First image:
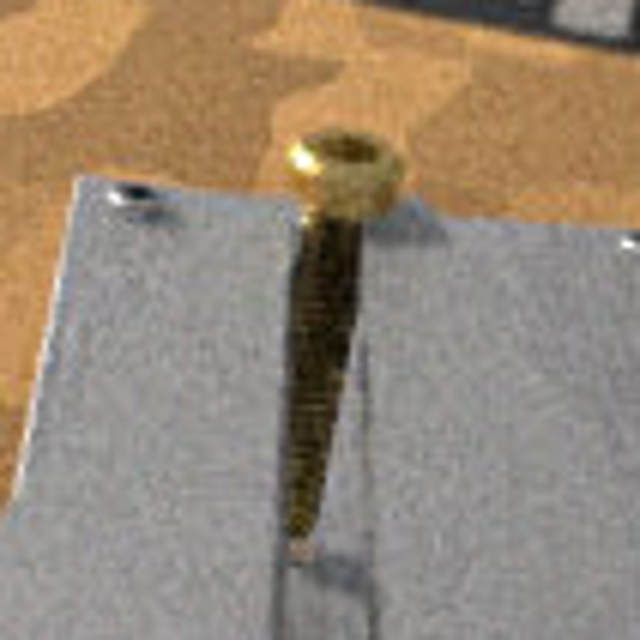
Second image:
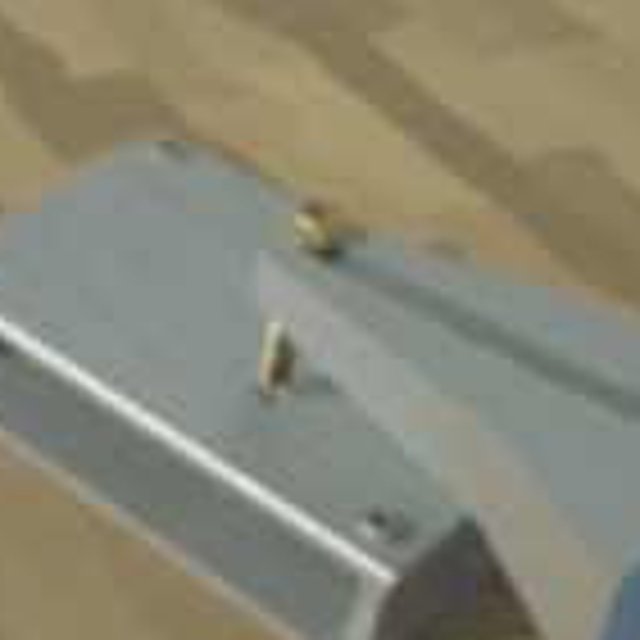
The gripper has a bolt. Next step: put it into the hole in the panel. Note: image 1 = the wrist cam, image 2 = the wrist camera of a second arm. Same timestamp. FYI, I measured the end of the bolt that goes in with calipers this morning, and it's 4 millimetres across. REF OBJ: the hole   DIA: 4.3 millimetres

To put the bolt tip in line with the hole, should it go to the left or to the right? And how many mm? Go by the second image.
0.0 mm
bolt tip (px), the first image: (284, 520)
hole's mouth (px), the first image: (280, 546)
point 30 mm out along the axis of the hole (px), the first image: (356, 115)
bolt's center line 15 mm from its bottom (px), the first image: (320, 323)
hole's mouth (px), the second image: (271, 392)
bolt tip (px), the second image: (273, 379)
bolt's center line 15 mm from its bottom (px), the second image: (299, 287)
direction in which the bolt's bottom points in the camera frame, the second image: [-0.07, 0.78, 0.63]
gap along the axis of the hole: 2.1 mm
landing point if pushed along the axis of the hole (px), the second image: (270, 392)
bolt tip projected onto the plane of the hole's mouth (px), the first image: (279, 546)
